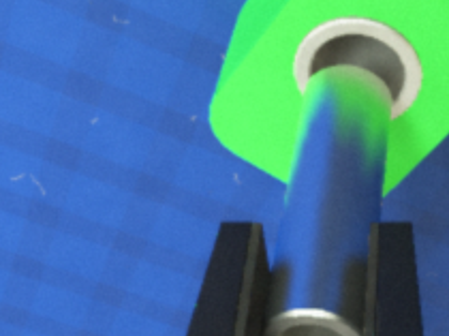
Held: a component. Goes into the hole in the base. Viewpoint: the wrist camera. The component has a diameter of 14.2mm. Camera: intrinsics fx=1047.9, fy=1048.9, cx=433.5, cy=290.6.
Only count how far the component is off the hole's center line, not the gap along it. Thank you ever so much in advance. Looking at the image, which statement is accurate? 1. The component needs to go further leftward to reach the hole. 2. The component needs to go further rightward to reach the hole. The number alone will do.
2
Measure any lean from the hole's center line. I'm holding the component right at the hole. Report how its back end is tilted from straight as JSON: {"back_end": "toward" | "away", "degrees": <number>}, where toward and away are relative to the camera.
{"back_end": "away", "degrees": 4}
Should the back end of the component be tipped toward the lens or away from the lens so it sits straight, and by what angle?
Toward the lens, 4°
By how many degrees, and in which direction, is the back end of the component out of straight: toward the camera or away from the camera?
4°, away from the camera
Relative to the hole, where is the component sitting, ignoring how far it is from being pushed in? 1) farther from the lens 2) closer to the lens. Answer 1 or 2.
1
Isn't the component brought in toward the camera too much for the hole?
No
